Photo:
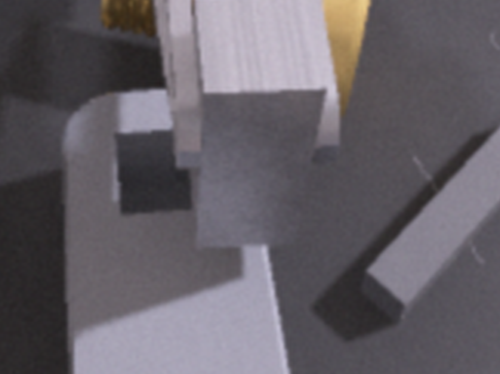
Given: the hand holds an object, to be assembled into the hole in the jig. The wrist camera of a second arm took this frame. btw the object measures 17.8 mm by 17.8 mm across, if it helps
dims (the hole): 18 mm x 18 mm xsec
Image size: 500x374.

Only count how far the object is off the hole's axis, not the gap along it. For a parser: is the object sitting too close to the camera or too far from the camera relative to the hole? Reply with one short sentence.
It is too close to the camera.
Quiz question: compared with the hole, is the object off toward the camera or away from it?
Toward it
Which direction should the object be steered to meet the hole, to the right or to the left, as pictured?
It should be steered to the left.
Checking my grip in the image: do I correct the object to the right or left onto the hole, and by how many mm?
Left, 15 mm
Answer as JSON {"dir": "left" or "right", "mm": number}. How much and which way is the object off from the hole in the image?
{"dir": "right", "mm": 15}
